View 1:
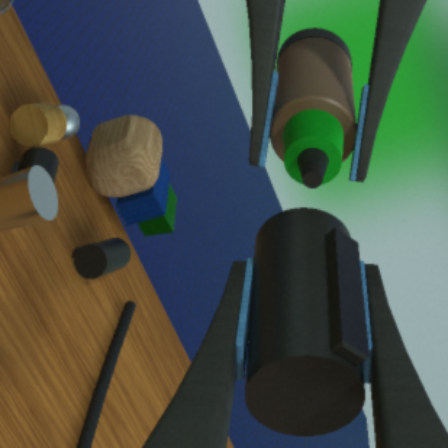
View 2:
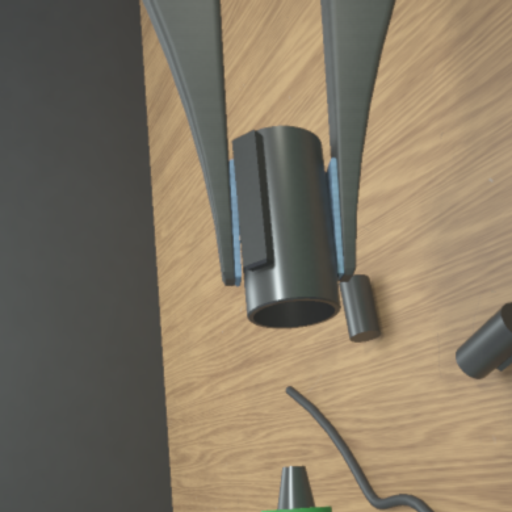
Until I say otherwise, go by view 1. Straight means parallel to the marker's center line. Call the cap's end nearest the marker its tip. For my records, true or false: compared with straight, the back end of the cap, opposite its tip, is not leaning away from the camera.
False
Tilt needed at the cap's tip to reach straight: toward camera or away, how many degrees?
Away, 4°
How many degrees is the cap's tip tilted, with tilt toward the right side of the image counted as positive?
-2°
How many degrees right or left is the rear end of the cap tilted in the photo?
2° right.
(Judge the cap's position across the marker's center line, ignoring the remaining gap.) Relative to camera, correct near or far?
Far
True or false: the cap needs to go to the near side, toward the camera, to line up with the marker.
False
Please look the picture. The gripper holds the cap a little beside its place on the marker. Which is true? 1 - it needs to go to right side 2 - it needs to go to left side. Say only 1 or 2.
1
